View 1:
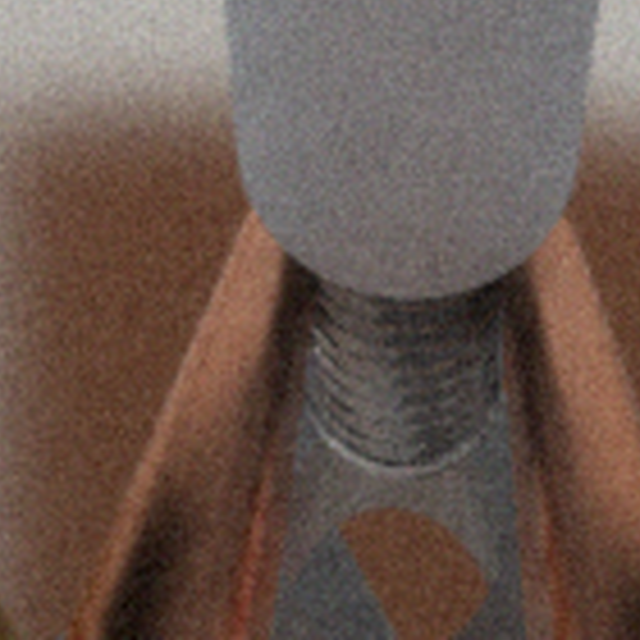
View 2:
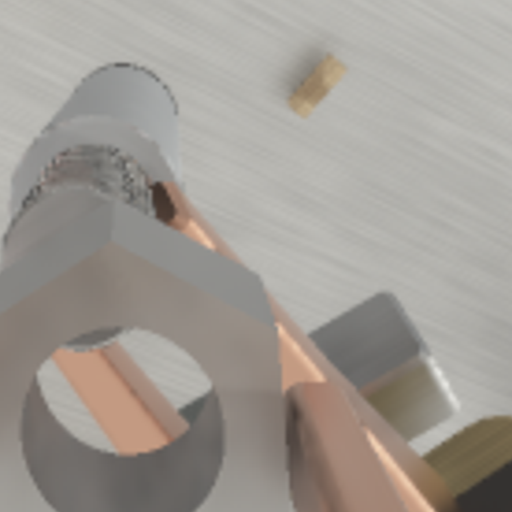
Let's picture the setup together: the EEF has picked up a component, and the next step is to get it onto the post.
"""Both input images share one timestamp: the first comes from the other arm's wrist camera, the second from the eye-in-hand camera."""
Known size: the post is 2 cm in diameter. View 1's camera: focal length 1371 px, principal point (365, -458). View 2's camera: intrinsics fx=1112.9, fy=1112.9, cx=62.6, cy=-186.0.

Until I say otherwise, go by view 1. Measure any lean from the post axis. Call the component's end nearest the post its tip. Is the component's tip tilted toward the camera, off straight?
No.

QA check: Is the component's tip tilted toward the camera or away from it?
The tip is tilted 4.1° away from the camera.

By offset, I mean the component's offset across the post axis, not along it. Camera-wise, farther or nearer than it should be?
Nearer

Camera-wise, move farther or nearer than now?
Farther
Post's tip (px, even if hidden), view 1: (401, 370)
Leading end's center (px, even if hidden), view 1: (389, 527)
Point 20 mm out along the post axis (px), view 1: (398, 471)
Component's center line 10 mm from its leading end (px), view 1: (390, 583)
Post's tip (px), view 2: (75, 268)
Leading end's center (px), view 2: (124, 362)
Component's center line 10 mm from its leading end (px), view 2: (123, 401)
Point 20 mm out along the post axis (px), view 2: (60, 318)
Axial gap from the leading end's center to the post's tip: 7.2 mm
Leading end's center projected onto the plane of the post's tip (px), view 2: (126, 341)
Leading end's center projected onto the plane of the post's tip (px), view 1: (390, 490)
